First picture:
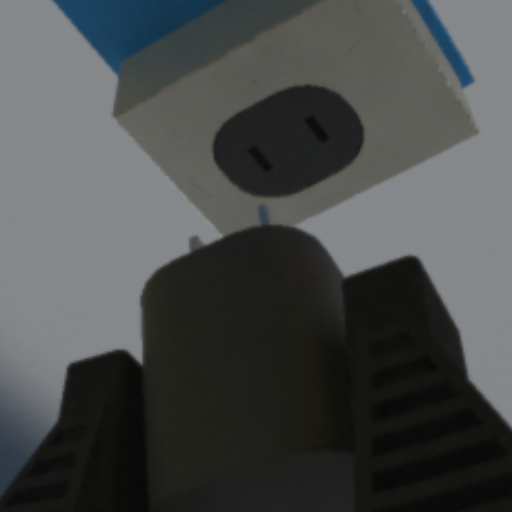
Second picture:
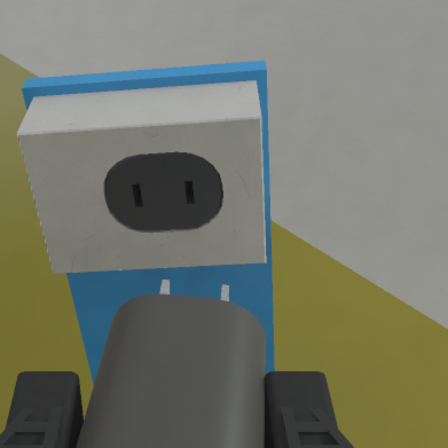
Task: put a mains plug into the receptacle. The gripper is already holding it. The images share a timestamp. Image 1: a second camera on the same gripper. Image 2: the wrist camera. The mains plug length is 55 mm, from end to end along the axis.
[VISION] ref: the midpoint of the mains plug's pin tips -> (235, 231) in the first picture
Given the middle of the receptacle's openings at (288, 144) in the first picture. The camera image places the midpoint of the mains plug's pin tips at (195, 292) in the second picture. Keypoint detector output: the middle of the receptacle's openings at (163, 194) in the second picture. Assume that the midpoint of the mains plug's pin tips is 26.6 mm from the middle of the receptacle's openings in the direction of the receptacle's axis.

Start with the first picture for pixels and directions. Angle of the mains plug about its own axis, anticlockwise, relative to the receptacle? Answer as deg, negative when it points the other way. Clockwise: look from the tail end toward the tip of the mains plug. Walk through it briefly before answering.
Across its tip, its midline runs from (197, 248) to (273, 214)
Matched to the receptacle, that would run from (200, 251) to (271, 211)
So it's rolled about 6° clockwise
Answer: -6

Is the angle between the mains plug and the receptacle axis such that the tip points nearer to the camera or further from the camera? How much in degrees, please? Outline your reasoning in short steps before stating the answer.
If it were straight, the mains plug would be seen about 43° from end-on
It's seen about 42° from end-on
Its tail end leans 43 - 42 = 1° nearer to the camera, so its tip points further from the camera
Answer: 1° further

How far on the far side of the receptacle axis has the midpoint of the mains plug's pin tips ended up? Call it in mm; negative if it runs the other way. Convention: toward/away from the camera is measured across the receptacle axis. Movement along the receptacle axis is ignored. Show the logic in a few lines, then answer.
The first picture: tip at (235, 231), receptacle at (288, 144)
The second picture: tip at (195, 292), receptacle at (163, 194)
Let g be the gap along the axis, d the offset away from the first picture's camera, and s the offset to the right in the first picture
s ≈ -10.4 mm
In the first picture it looks 13.5 mm out along the axis: 0.62 g + 0.78 d + 0.04 s = 13.5
In the second picture it looks 20.4 mm out along the axis: 0.57 g - 0.78 d - 0.27 s = 20.4
Solving: g = 26.5 mm, d = -3.2 mm
Answer: -3.2

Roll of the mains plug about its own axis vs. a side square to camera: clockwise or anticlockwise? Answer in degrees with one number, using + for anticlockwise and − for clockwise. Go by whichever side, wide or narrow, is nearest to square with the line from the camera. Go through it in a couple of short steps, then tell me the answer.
Across its tip, its midline runs from (197, 248) to (273, 214)
Square to the camera, that would run from (192, 238) to (277, 225)
So it's rolled about 21° anticlockwise
Answer: 21

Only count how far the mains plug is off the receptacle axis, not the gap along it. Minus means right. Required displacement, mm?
-10.4 mm

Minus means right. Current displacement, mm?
10.4 mm
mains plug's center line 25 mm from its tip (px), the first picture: (252, 344)
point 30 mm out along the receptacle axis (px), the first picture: (299, 255)
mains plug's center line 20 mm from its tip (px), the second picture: (185, 363)
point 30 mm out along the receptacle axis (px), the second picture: (156, 276)
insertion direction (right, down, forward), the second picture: [0.04, -0.55, 0.84]
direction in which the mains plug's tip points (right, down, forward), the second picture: [0.13, -0.54, 0.83]
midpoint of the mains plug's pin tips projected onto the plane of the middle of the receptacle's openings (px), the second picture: (196, 218)
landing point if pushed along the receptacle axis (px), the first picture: (233, 134)
